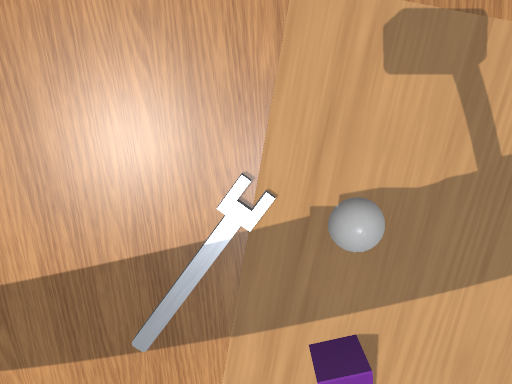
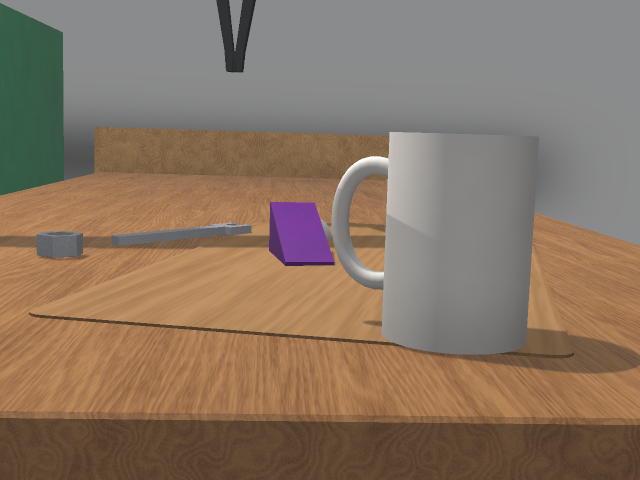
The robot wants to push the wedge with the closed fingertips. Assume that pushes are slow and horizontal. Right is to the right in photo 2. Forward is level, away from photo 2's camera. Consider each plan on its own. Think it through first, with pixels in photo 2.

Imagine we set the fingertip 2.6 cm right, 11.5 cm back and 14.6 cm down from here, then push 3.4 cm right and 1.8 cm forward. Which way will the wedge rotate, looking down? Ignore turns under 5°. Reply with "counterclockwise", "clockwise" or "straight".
Center of mass: (297, 238)
Path: (249, 237) to (290, 235)
Looking along the push, its line passes 1.9 cm left of the center of mass.
Pushing on the left turns it clockwise.
Answer: clockwise

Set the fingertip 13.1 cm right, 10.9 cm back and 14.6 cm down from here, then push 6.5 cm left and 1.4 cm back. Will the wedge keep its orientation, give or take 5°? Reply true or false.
Center of mass: (297, 238)
Path: (371, 240) to (294, 240)
Looking along the push, its line passes 0.8 cm left of the center of mass.
Pushing on the left turns it clockwise.
Answer: false

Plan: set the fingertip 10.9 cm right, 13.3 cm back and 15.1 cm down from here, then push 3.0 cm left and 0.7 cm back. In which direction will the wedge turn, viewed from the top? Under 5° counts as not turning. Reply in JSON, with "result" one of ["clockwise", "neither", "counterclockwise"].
Center of mass: (297, 238)
Path: (346, 249) to (310, 249)
Looking along the push, its line passes 2.7 cm left of the center of mass.
Pushing on the left turns it clockwise.
Answer: {"result": "clockwise"}

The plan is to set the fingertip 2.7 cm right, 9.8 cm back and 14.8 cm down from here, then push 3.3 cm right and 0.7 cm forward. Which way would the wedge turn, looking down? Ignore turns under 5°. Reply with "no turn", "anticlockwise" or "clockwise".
Center of mass: (297, 238)
Path: (251, 237) to (289, 237)
Looking along the push, its line passes 2.5 cm left of the center of mass.
Pushing on the left turns it clockwise.
Answer: clockwise

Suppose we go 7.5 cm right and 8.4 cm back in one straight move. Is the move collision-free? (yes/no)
Path of the gripper's tip: (234, 71) to (311, 67)
Height above the table: 16.0 cm to 16.0 cm
Nothing is in the way.
Answer: yes
